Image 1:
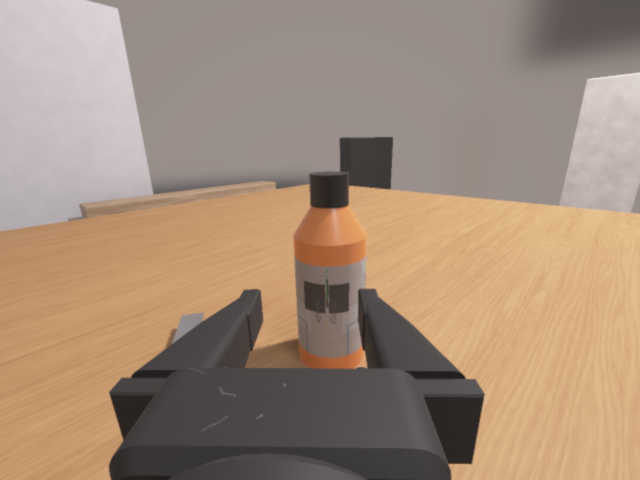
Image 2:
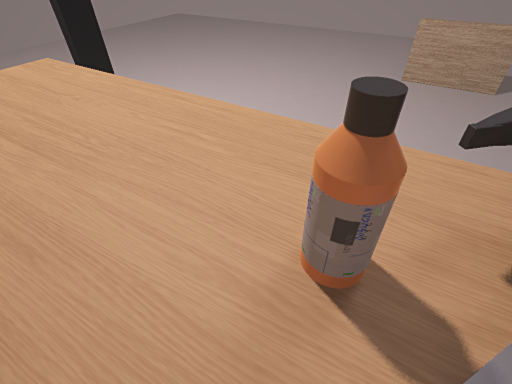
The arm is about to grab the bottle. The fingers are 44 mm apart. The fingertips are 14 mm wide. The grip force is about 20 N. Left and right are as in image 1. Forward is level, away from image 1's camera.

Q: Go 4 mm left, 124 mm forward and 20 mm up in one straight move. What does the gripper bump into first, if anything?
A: The bottle
